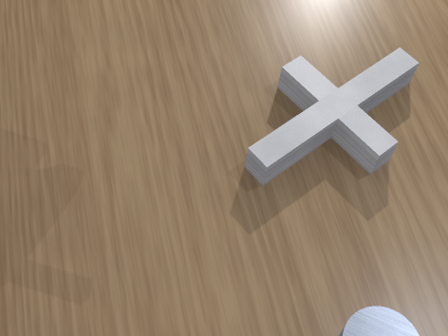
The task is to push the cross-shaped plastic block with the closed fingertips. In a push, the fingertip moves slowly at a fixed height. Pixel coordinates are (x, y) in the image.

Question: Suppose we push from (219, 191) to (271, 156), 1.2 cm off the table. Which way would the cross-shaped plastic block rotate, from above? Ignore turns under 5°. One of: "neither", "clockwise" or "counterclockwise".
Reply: neither
